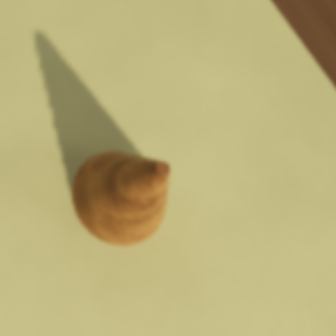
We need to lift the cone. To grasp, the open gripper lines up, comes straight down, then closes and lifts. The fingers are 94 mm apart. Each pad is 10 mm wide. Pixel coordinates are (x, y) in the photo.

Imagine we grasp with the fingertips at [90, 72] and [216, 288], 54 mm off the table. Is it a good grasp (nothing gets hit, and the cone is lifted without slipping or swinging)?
Yes.
